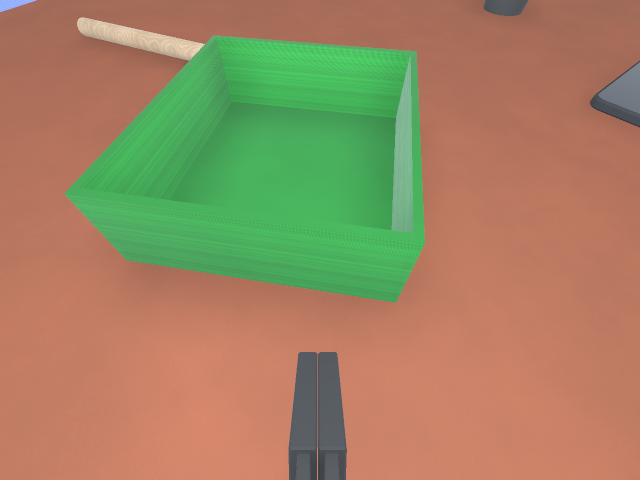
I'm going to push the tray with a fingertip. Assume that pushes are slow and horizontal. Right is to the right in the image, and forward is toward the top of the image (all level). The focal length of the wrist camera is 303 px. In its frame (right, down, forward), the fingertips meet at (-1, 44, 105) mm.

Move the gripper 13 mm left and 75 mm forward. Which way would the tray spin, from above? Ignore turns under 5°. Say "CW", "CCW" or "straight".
straight

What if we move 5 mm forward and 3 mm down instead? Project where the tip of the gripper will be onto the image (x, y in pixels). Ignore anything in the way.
(318, 355)

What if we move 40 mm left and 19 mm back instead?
(187, 434)
